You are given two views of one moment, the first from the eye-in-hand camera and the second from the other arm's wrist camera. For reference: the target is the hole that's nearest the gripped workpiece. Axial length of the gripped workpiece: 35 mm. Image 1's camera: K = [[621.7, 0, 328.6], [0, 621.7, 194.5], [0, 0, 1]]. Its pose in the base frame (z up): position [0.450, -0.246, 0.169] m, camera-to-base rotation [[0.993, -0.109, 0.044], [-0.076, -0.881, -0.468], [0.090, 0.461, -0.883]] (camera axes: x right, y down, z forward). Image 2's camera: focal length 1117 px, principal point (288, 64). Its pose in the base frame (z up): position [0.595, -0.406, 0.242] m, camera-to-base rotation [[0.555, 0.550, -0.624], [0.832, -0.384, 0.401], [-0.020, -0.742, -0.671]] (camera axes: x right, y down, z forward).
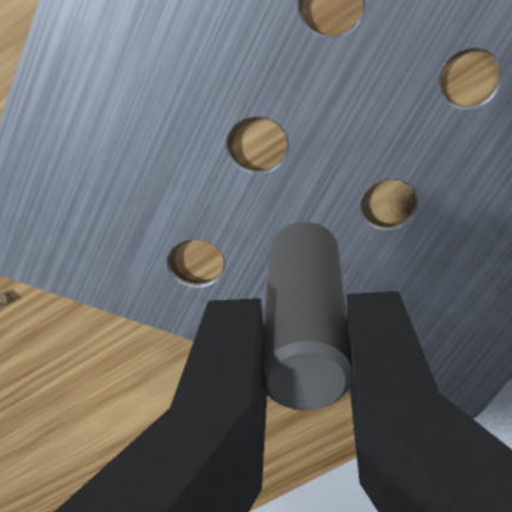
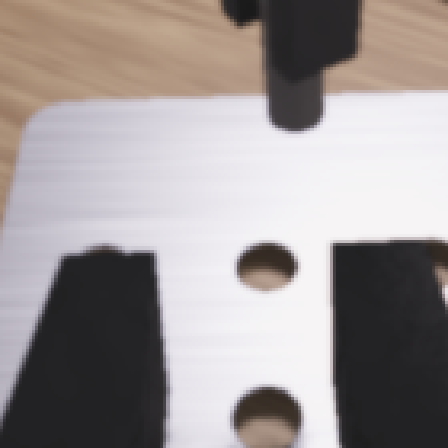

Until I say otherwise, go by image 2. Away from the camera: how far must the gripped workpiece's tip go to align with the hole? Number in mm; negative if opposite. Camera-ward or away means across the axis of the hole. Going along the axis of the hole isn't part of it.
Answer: 6.7

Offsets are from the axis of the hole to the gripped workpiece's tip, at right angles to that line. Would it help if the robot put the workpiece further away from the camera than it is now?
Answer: Yes

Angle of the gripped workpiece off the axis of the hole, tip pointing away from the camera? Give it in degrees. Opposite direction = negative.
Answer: -2.3
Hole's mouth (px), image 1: (257, 146)
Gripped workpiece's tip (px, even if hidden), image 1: (304, 248)
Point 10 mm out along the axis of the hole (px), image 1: (257, 160)
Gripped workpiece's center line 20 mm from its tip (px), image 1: (305, 314)
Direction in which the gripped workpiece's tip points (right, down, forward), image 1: [-0.05, -0.46, 0.89]
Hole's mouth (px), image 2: (266, 266)
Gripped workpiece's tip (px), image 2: (296, 117)
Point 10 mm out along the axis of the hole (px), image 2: (265, 241)
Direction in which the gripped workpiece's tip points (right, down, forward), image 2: [0.04, 0.77, 0.64]
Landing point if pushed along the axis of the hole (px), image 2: (299, 286)
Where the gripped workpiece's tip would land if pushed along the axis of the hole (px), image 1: (292, 130)
